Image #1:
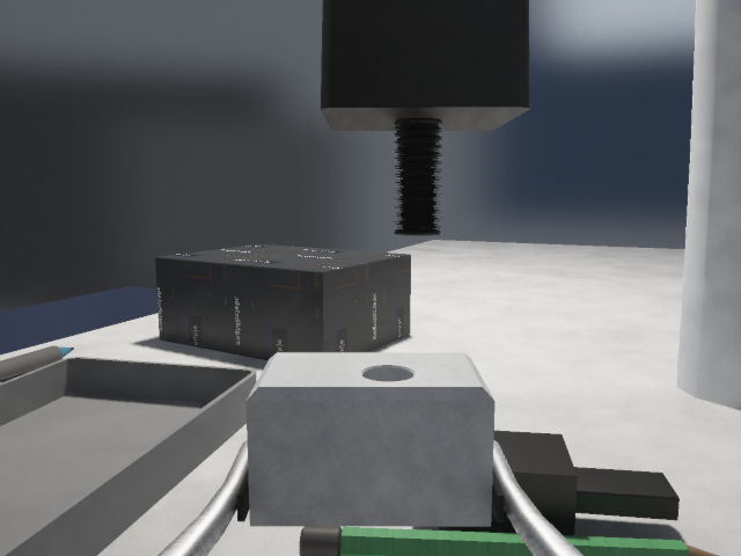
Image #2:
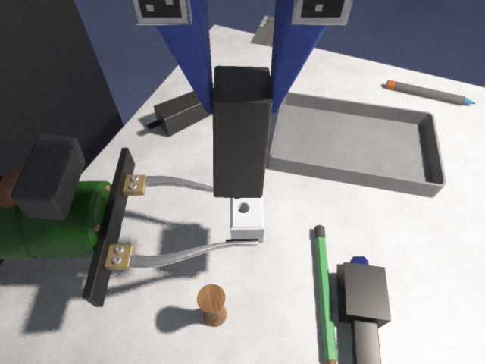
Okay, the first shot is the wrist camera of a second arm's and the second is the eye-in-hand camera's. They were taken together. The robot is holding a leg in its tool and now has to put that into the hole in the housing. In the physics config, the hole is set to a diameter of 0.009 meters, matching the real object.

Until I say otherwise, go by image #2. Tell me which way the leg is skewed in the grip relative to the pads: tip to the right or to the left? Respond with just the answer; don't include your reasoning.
left
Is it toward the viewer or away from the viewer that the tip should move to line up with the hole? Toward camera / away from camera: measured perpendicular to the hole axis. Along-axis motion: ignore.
away
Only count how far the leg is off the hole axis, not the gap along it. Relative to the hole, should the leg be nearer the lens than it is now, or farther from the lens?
Farther
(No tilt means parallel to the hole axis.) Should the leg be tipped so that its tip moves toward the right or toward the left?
Its tip should move toward the right.
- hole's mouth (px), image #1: (388, 373)
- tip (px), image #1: (417, 234)
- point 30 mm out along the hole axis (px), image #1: (388, 200)
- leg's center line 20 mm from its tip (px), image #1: (418, 108)
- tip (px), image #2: (237, 194)
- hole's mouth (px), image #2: (243, 207)
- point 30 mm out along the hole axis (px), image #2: (243, 183)
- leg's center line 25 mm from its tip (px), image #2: (238, 170)
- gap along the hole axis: 24.7 mm
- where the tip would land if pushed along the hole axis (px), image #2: (237, 213)
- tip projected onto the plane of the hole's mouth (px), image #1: (415, 380)
